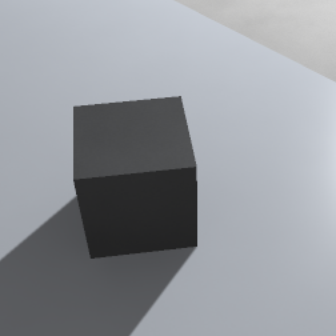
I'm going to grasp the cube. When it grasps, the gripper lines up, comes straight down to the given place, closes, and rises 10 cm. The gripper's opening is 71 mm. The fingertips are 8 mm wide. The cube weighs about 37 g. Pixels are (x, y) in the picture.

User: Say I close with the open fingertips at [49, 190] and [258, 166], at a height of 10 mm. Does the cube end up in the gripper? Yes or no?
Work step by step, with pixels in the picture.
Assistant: Way in: clear.
The fingers overlap it by 25 mm from their tips.
Width at the pads: 33 mm
Once gripped, the pads press on it head-on.
Weight: about 37 g
Center of mass: [135, 177], 6 mm horizontally from the middle of where it's gripped
The pads can hold that.
Answer: Yes
